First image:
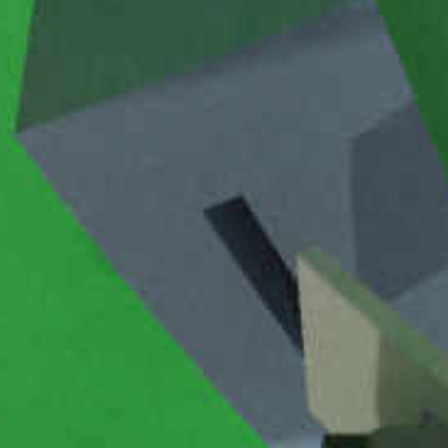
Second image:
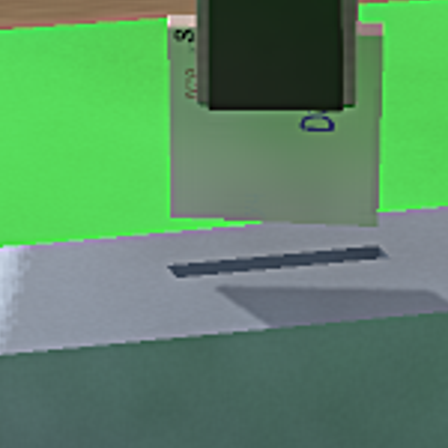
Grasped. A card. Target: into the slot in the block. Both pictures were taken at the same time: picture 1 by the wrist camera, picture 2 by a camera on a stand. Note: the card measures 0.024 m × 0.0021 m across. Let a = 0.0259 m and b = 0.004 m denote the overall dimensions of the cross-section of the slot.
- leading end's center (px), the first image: x=311, y=334
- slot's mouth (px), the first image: x=275, y=285
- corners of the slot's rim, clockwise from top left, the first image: x=201, y=210, x=242, y=194, x=338, y=344, x=303, y=357
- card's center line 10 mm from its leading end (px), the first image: x=381, y=400
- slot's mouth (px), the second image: x=278, y=261
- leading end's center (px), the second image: x=274, y=216
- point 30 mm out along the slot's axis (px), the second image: x=277, y=19
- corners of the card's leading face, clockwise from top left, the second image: x=171, y=205, x=378, y=214, x=377, y=228, x=170, y=219
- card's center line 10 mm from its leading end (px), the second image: x=274, y=158
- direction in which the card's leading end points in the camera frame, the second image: [0.08, 0.76, 0.65]
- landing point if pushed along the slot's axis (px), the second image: x=274, y=268
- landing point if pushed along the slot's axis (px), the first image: x=298, y=284

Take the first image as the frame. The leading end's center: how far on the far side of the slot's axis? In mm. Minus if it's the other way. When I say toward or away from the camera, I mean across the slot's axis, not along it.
0.6

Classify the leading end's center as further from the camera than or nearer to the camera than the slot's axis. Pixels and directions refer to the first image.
further

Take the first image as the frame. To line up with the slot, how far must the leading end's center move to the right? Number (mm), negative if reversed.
-2.2

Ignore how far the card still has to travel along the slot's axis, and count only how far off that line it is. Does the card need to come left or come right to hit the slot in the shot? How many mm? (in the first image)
Left, 2.2 mm

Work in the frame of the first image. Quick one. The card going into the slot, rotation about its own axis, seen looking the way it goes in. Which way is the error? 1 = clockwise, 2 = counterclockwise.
1

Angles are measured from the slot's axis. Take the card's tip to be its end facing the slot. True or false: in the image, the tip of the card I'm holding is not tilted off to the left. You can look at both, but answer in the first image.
False

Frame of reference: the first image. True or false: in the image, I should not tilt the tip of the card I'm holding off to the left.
True

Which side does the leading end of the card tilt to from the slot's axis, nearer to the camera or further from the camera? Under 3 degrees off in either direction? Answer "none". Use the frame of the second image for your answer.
further

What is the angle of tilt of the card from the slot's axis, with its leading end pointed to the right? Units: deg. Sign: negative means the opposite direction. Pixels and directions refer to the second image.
0
